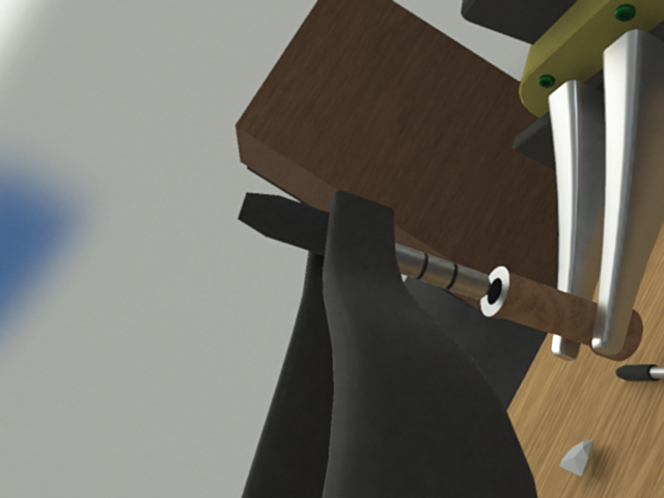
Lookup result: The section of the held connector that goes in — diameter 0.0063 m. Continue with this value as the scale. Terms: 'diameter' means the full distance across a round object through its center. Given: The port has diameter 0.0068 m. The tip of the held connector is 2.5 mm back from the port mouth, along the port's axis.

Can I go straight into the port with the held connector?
Yes. It's lined up and straight, so slide it straight in.
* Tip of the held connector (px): (485, 288)
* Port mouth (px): (494, 291)
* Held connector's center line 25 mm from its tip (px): (388, 255)
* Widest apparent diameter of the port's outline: 28 px
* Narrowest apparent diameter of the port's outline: 13 px
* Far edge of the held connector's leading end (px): (481, 286)
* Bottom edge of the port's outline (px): (490, 304)
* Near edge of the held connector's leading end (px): (489, 289)
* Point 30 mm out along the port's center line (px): (378, 251)
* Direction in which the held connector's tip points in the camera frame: [0.93, 0.31, 0.18]
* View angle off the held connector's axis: 65 deg
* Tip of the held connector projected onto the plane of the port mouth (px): (494, 291)
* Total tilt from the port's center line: 0 deg
